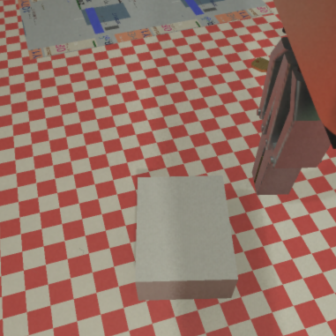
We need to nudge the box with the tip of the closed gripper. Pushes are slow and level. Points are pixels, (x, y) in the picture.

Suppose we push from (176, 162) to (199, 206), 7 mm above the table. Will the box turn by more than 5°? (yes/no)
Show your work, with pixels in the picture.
In the picture, it goes mostly down.
The center of mass is at (182, 235). Projected to the push's height, it's at (182, 240).
The push's line passes right of the center of mass.
Pushing down, right of the center of mass, turns it clockwise.
Answer: yes
